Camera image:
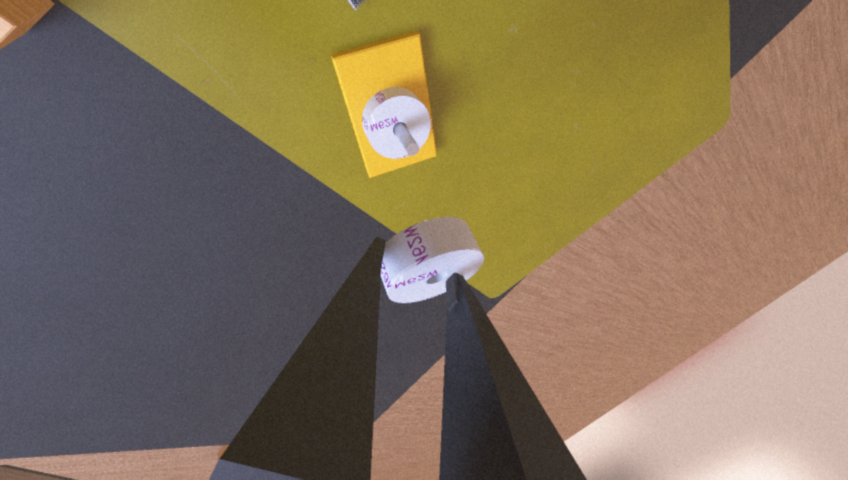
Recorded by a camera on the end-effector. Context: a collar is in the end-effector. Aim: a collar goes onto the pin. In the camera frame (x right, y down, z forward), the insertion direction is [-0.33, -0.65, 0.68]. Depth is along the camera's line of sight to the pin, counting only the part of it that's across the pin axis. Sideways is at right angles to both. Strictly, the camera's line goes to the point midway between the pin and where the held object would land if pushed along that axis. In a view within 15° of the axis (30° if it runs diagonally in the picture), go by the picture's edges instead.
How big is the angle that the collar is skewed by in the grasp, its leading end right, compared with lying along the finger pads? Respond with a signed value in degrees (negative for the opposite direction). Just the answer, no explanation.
-32
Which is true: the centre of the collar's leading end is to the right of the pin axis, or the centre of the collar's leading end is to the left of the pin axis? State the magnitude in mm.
left, 17.9 mm
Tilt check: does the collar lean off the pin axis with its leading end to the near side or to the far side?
near side
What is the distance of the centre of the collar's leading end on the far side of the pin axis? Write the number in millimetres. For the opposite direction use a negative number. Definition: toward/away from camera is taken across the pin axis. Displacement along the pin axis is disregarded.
-8.0
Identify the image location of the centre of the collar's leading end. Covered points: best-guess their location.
[423, 246]
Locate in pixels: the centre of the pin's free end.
[413, 149]
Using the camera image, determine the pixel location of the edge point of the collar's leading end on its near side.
[407, 227]
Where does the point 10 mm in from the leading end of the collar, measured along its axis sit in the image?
[432, 268]
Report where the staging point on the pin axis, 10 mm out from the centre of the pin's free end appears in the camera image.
[419, 158]
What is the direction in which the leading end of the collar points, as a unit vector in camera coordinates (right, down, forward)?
[-0.36, -0.82, 0.44]
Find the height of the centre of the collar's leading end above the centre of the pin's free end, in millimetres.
72.7 mm
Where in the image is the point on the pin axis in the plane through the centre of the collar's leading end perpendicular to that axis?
[468, 235]
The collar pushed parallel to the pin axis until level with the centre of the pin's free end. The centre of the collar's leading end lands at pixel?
[377, 155]
